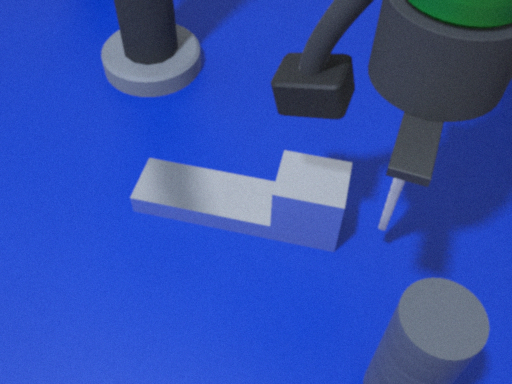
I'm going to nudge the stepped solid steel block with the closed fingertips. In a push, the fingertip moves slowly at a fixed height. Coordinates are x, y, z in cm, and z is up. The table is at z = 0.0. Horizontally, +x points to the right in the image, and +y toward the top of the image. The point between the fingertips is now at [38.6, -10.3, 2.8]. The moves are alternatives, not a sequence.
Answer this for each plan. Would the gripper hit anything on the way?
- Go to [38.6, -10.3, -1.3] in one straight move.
Yes
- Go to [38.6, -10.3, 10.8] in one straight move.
No
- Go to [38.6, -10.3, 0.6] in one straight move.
No
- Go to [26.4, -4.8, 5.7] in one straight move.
Yes
